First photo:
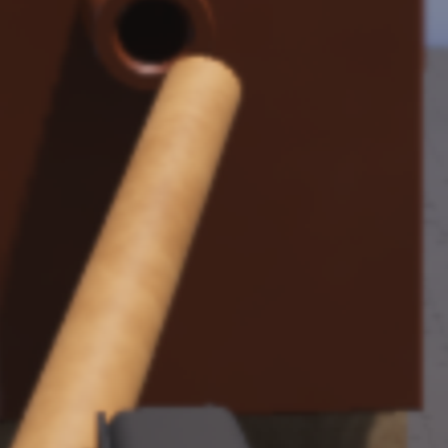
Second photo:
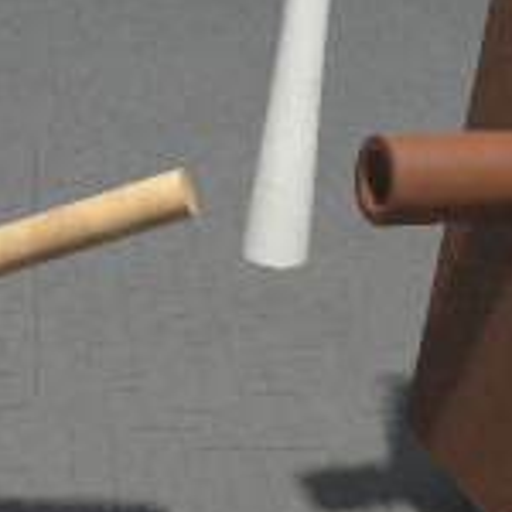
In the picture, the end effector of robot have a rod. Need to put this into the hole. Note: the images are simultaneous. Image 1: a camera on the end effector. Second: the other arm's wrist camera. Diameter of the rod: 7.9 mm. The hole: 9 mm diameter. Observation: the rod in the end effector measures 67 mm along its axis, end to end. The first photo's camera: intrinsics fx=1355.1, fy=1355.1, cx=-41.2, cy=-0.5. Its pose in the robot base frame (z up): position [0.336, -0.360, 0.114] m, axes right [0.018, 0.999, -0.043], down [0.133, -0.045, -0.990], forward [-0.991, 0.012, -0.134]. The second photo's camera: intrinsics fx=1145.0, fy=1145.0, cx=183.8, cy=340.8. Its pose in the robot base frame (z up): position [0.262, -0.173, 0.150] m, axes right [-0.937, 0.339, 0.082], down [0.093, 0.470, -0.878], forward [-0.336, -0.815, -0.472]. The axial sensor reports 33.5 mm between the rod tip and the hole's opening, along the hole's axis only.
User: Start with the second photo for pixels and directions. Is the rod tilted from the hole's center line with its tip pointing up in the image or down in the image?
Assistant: up
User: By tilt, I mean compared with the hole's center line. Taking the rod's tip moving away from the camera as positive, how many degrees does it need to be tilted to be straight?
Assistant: 30°
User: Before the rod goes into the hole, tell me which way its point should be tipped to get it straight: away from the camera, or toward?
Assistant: Away
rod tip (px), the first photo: (202, 88)
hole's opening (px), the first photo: (153, 33)
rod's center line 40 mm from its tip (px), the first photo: (93, 377)
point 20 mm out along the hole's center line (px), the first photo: (172, 61)
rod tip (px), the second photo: (188, 192)
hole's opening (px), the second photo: (374, 180)
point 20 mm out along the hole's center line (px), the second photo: (264, 183)
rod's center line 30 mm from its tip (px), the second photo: (20, 245)
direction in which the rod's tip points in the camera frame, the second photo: [0.93, -0.26, -0.25]
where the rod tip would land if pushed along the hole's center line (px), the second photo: (377, 186)
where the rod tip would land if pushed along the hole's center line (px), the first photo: (165, 36)
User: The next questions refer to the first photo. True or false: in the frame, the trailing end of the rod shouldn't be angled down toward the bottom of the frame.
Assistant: True
